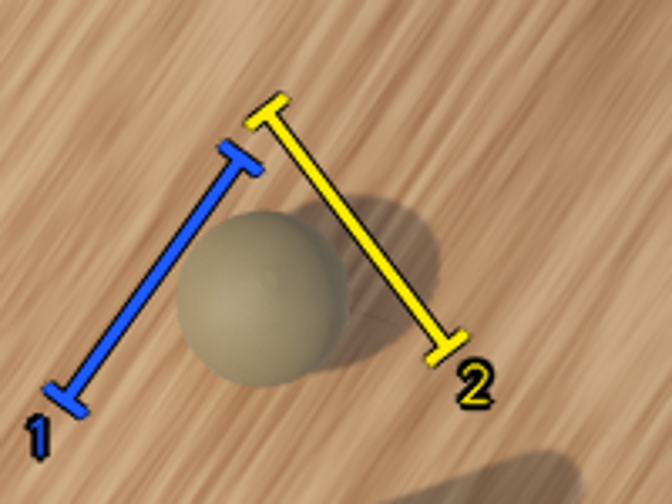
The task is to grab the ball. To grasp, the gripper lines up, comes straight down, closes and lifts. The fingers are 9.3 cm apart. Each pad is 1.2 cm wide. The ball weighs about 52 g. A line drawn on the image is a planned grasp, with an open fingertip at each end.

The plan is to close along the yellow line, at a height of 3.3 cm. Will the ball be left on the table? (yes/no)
yes
